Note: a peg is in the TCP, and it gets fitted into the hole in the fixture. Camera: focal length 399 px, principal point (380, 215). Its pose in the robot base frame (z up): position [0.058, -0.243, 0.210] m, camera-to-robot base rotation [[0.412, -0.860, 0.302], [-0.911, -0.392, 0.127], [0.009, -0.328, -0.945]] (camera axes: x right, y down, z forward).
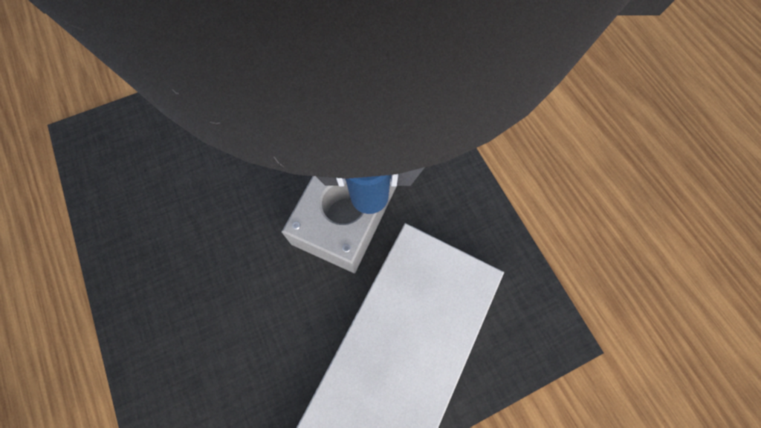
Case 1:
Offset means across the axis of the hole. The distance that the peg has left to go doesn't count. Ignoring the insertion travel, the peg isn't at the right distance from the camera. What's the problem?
It's too close to the camera.
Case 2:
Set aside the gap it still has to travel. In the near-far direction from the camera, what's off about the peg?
It's too near the camera.
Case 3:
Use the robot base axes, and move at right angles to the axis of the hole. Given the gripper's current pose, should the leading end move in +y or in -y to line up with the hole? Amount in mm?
+y, 12.3 mm
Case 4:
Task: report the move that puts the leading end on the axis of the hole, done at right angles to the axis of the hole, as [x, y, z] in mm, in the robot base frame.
[-5.0, 12.3, 0.0]
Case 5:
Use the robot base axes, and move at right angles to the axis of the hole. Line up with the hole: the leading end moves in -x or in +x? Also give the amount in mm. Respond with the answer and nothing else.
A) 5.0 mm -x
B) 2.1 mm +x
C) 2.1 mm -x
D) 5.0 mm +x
A
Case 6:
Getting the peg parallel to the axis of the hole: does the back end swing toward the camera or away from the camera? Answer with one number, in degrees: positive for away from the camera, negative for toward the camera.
7
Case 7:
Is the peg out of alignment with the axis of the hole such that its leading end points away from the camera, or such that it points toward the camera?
Away
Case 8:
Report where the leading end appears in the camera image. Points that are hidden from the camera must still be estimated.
(369, 196)
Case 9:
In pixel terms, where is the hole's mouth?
(343, 202)
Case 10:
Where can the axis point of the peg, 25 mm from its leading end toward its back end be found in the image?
(368, 181)
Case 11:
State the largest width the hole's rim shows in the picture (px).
43 px
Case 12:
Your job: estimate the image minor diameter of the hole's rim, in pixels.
40 px
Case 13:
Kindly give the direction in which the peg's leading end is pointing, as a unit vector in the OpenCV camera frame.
[-0.01, 0.20, 0.98]
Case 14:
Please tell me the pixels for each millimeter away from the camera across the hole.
1.9
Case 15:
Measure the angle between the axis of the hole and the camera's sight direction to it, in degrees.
22 degrees
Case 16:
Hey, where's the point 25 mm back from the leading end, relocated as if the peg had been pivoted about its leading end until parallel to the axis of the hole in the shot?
(368, 173)
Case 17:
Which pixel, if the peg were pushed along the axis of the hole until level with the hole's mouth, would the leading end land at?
(370, 203)
